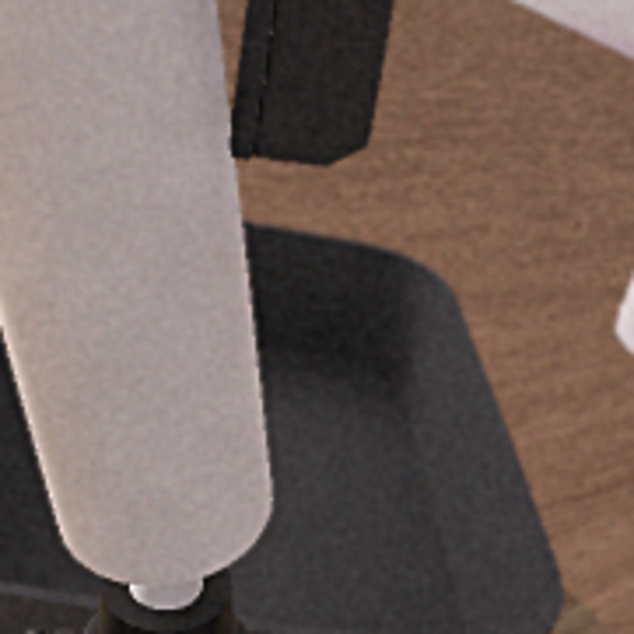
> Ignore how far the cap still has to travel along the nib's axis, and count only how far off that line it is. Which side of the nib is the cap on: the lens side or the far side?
the lens side

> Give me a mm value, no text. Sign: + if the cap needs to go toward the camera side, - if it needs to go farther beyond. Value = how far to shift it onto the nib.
-2.1

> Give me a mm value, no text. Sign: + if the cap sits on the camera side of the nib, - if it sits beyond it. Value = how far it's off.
2.1

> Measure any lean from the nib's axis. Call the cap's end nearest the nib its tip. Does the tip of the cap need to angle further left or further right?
Further left

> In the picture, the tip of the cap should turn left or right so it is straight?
left

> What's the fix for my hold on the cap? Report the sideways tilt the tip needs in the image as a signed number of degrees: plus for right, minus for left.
-8°

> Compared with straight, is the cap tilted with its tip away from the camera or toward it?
It's tilted with its tip away from the camera.

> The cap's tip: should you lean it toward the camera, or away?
toward
